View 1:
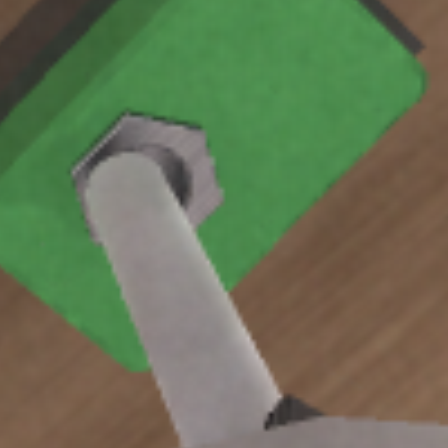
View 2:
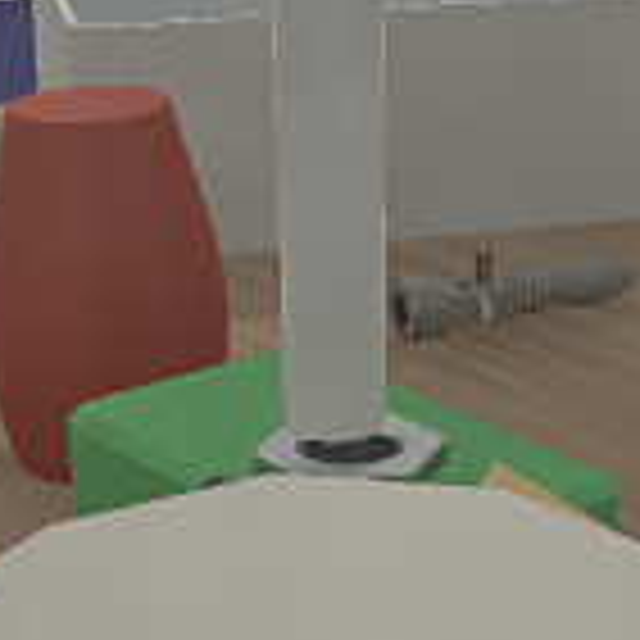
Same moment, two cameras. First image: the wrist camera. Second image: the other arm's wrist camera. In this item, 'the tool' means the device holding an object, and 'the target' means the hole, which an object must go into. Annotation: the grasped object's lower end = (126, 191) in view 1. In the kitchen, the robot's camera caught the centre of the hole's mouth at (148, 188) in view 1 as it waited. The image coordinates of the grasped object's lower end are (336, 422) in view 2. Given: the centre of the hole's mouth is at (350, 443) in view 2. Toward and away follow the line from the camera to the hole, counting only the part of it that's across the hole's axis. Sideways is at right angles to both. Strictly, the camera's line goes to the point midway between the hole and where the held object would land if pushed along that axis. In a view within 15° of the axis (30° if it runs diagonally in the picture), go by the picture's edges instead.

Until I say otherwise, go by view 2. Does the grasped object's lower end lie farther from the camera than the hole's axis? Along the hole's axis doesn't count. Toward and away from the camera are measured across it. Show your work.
View 2: tip at (336, 422), hole at (350, 443)
View 1: tip at (126, 191), hole at (148, 188)
Let g be the gap along the axis, d the offset away from view 2's camera, and s the offset to the right in view 2
s ≈ -1.8 mm
In view 2 it looks 2.7 mm out along the axis: 0.93 g + 0.37 d = 2.7
In view 1 it looks -3.5 mm across the axis (right is positive): 0.96 d - 0.3 s = -3.5
Solving: g = 4.6 mm, d = -4.2 mm
Answer: no
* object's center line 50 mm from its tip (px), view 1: (181, 311)
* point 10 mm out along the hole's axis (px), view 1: (159, 208)
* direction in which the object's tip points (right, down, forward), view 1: [-0.26, -0.46, 0.85]
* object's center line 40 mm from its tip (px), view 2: (329, 114)
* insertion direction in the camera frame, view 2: [0.03, 0.91, 0.41]
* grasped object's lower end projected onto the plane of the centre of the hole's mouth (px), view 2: (337, 455)
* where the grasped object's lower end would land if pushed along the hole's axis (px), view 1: (122, 182)
